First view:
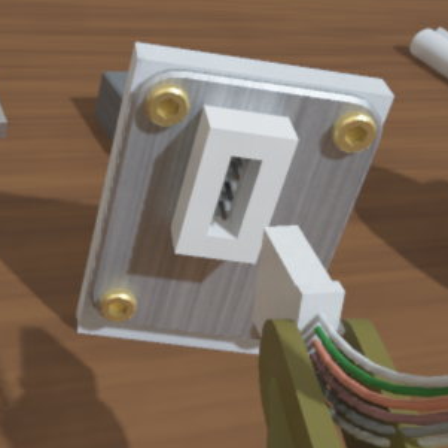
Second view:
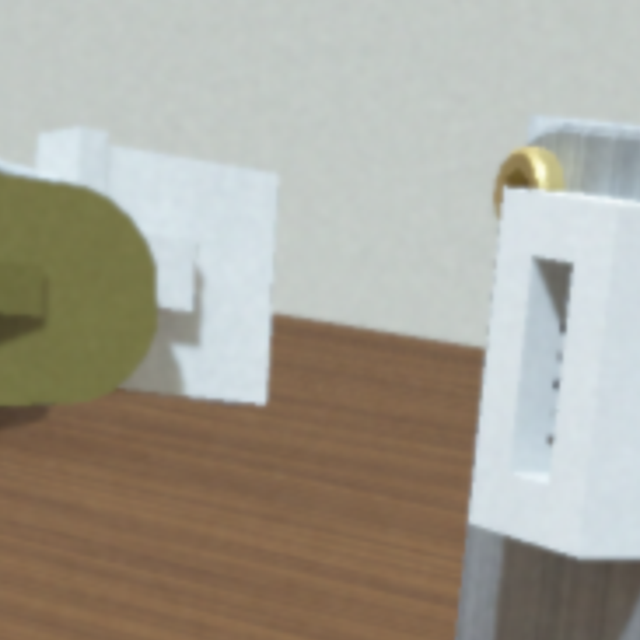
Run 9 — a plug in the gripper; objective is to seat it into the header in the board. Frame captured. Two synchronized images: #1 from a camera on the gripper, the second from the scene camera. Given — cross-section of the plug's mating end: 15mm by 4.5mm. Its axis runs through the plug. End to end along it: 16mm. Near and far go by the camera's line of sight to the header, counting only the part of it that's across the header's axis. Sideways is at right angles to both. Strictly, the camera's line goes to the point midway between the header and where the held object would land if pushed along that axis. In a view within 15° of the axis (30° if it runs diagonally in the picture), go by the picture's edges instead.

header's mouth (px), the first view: [234, 199]
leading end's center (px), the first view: [273, 272]
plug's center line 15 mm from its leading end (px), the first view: [312, 345]
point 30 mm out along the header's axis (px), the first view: [271, 326]
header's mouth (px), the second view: [540, 369]
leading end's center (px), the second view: [255, 291]
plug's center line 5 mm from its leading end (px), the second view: [192, 282]
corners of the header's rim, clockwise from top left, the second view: [532, 255], [573, 262], [548, 484], [508, 473]
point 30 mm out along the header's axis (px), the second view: [166, 351]
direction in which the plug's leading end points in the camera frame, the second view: [0.78, 0.01, 0.63]
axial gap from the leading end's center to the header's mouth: 24 mm
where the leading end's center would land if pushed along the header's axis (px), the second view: [549, 310]
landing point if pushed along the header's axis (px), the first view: [242, 177]
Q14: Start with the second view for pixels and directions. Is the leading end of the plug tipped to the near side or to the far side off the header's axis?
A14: far side
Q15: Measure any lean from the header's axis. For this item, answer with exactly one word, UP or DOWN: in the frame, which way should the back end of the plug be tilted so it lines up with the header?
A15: DOWN
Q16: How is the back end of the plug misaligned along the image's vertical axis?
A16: Tilted up
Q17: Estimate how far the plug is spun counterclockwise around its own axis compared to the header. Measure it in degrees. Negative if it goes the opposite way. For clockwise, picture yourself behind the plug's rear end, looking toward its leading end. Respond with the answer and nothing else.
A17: 9
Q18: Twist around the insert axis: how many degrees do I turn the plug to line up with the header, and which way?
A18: 9°, clockwise
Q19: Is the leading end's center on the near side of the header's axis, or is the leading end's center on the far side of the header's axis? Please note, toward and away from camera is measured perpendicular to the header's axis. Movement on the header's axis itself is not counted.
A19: near side
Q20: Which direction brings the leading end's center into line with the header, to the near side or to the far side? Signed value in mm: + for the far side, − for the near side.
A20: 1
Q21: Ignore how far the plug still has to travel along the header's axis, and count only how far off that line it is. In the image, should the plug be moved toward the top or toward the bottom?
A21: Bottom
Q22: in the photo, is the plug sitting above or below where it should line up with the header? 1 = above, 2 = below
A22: 1
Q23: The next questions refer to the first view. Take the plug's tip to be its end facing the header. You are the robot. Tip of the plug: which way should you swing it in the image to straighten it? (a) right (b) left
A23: a
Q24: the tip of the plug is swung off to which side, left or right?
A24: left
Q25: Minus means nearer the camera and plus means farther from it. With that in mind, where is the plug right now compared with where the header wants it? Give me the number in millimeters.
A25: -4 mm
